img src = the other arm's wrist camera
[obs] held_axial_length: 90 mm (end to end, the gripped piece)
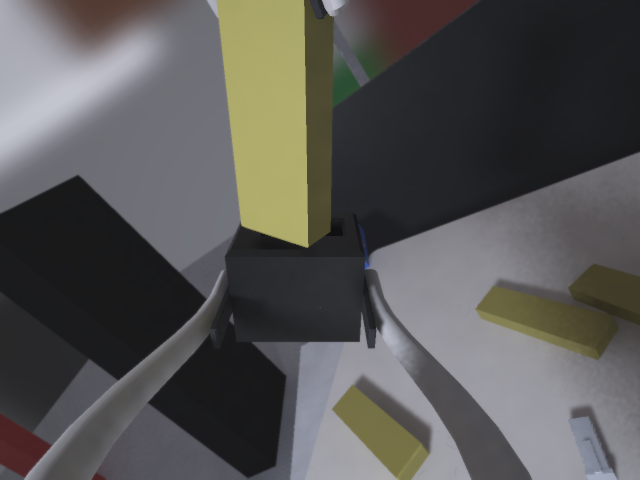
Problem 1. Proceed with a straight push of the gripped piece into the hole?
No. Turn the gripped piece 33° anticlockwise, as seen from its back end. Shift the gripped piece 6.5 mm to the right and 10.8 mm away from the viewer. Then push it straight in.

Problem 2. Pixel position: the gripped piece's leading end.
(285, 231)

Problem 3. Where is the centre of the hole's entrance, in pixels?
(304, 226)

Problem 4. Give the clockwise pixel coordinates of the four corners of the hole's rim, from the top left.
(268, 219), (341, 219), (343, 234), (263, 234)

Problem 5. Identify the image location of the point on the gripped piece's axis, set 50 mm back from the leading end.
(277, 62)

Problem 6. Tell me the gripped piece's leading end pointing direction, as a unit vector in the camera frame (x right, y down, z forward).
[0.00, 0.89, 0.46]

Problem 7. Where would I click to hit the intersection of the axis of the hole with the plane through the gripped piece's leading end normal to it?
(304, 217)

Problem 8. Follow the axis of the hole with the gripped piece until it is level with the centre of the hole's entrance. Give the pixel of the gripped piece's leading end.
(285, 241)
